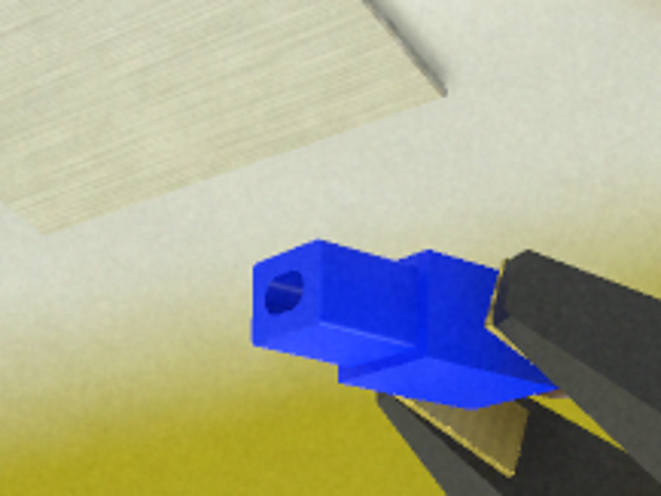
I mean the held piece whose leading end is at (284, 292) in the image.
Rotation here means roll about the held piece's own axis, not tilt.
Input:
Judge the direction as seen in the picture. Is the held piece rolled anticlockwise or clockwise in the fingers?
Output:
clockwise

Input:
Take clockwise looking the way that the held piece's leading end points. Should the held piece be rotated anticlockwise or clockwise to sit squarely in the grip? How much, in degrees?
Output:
13° clockwise

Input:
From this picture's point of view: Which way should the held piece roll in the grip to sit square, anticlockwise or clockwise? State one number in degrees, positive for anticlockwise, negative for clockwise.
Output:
13
